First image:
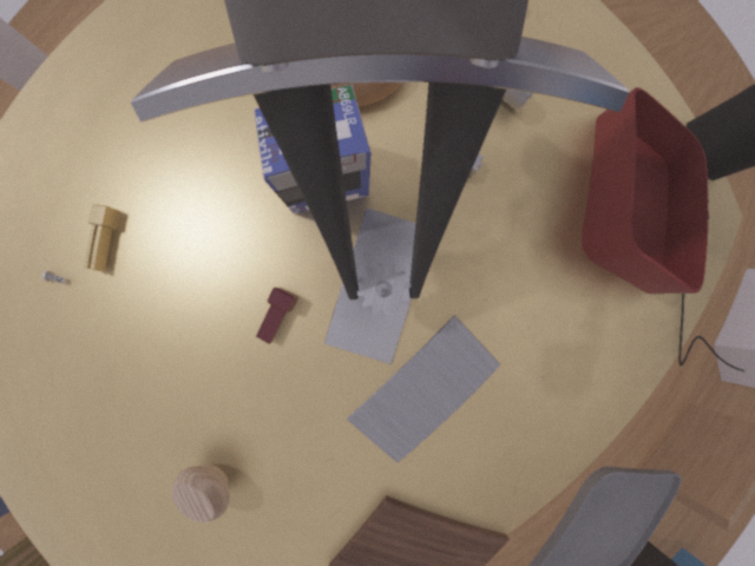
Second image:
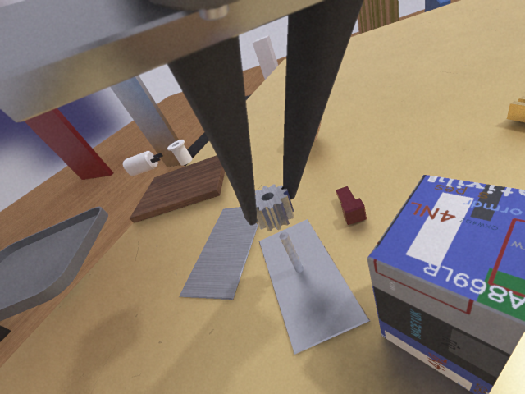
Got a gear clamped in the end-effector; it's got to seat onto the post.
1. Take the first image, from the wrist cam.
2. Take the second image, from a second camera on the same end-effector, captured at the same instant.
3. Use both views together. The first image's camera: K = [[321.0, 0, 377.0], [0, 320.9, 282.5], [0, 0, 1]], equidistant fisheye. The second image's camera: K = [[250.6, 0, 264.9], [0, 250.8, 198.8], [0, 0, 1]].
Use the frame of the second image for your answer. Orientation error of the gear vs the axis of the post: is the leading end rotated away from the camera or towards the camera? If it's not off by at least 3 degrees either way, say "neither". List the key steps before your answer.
If it were straight, the gear would be seen about 50° from end-on
It's seen about 51° from end-on
Its back end leans 51 - 50 = 1° away from the camera, so its leading end points towards the camera
=> neither
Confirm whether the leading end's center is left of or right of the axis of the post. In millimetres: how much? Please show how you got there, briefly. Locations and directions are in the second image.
Leading end at (275, 217), post at (283, 235)
Gap along the axis ≈ 14.7 mm
Pushed straight on, it lands at (283, 235)
Its miss has a component of 0.1 px right
Scale that way ≈ 1.78 px/mm
Offset = 0.1 / 1.78 = 0.1 mm
=> Right, 0.1 mm
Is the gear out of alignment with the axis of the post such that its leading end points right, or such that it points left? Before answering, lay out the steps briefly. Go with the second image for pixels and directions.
Leading end at (275, 217)
10 mm back along its center line: (269, 202)
If it were straight, that would be at (268, 203)
The difference has a component of 1.2 px right
At about 1.98 px/mm, that's 1.2 / 1.98 = 0.6 mm
Its back end leans asin(0.6 / 10) = 3° that way, so its leading end points left
=> Left
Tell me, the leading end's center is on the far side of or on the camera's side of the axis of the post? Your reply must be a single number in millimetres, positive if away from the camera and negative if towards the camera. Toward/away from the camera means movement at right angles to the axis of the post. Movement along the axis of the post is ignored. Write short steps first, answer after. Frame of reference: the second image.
Leading end at (275, 217), post at (283, 235)
Gap along the axis ≈ 14.7 mm
Pushed straight on, it lands at (283, 235)
Its miss has a component of 0.1 px away from the camera
Scale that way ≈ 1.26 px/mm
Offset = 0.1 / 1.26 = 0.1 mm
=> 0.1
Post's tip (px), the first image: (382, 289)
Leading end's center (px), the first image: (383, 289)
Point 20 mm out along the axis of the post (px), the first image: (384, 289)
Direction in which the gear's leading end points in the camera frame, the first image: [0.02, 0.03, 1.00]
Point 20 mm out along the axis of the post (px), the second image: (271, 210)
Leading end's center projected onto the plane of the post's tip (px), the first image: (382, 290)
